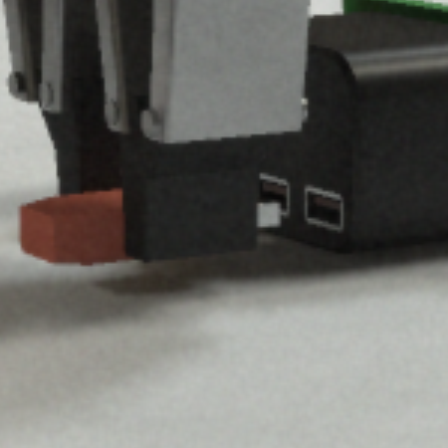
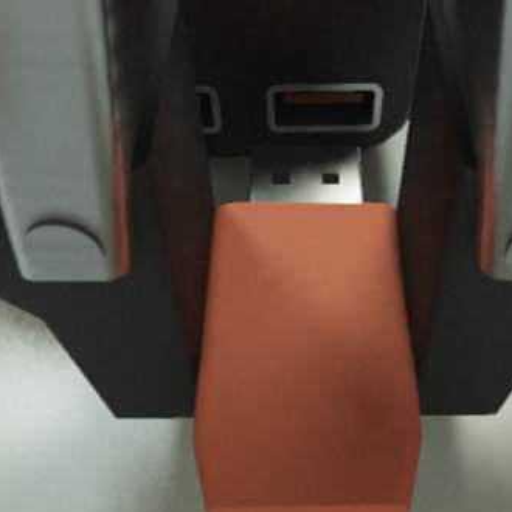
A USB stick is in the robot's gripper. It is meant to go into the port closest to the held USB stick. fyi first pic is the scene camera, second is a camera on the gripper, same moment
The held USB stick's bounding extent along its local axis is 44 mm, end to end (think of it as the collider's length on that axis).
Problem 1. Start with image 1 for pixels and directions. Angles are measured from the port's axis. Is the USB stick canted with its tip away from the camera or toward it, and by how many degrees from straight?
Tip toward the camera, 2°
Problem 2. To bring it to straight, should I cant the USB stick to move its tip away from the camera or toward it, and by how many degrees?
Tip away from the camera, 2°
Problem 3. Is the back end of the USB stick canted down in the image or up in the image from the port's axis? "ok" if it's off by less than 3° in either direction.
ok
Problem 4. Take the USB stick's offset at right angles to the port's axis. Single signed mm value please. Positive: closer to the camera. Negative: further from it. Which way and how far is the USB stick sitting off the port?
-2.5
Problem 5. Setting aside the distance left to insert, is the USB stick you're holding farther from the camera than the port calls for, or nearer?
Farther
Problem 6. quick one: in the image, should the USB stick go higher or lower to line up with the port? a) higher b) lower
b
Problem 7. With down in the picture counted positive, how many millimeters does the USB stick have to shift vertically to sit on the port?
1.2 mm
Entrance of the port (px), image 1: (323,208)
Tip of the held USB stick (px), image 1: (265,208)
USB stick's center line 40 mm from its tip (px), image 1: (57,232)
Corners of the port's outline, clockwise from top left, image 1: (306,190), (340,199), (341,226), (307,217)
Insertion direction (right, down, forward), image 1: [0.81, -0.12, 0.57]
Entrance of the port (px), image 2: (324,108)
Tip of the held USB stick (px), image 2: (305,160)
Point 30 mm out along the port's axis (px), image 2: (341,294)
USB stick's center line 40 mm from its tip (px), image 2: (308,480)
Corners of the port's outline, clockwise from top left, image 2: (273,91), (375,89), (372,124), (274,126)
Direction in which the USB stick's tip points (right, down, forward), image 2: [-0.03, -0.83, 0.55]
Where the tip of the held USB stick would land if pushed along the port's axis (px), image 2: (302,104)
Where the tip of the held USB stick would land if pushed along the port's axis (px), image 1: (316,202)
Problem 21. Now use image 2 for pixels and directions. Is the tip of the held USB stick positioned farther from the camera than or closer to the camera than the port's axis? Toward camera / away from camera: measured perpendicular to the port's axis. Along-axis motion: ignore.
Closer
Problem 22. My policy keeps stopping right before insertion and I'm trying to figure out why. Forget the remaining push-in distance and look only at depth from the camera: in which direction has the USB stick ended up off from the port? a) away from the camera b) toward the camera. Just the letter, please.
b
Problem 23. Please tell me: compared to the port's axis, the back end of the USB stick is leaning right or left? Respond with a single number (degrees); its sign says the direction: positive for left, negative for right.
2
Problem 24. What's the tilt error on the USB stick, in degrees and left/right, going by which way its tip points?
2° right
